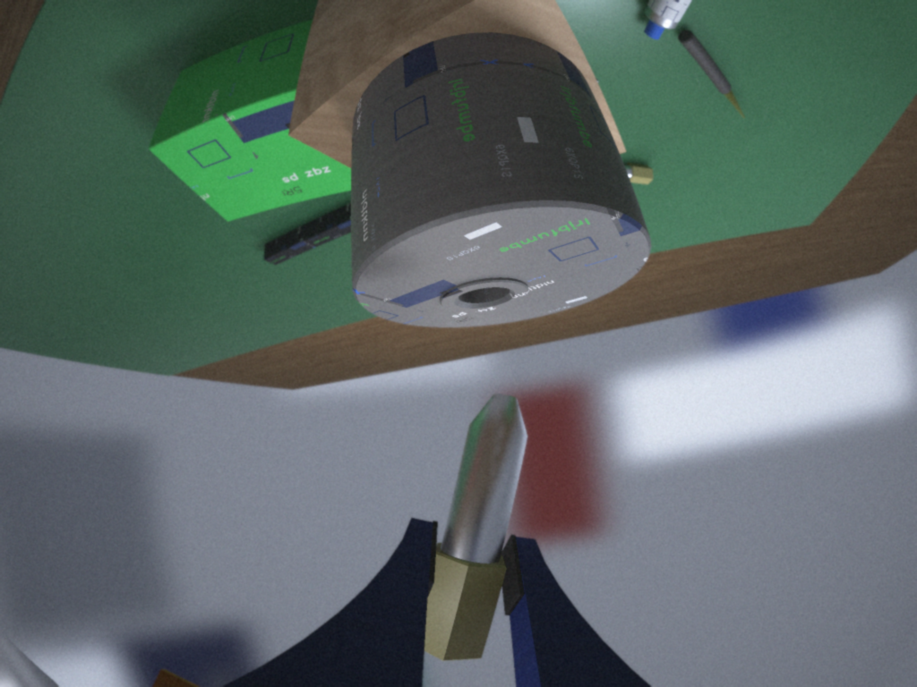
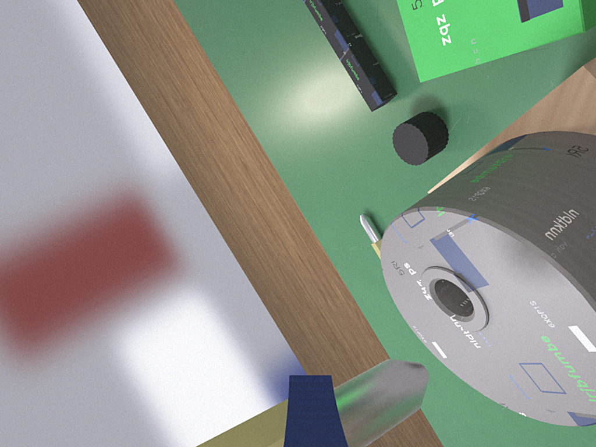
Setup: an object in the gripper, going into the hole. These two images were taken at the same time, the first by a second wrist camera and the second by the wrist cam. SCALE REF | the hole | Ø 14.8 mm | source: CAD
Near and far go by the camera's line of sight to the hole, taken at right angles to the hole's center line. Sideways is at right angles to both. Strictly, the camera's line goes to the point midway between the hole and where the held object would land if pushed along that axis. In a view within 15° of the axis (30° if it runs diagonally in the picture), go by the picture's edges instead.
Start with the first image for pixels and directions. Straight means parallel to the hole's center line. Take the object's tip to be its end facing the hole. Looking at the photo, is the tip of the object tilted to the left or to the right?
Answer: To the right.
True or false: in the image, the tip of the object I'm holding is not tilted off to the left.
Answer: True
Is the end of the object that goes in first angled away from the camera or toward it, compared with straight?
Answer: away
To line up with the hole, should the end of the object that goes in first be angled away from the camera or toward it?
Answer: toward
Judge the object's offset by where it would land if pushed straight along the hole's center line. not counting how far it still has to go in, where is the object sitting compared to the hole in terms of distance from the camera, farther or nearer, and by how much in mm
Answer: nearer, 11.1 mm
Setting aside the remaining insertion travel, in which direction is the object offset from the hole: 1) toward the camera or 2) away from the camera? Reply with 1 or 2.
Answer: 1
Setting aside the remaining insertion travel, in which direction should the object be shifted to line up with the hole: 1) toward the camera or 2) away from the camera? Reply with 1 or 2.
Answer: 2
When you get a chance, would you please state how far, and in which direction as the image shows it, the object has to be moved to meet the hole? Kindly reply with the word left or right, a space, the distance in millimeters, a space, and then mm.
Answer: left 1.6 mm
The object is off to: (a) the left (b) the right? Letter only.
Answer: b
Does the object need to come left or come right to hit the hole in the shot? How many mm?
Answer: Left, 1.6 mm
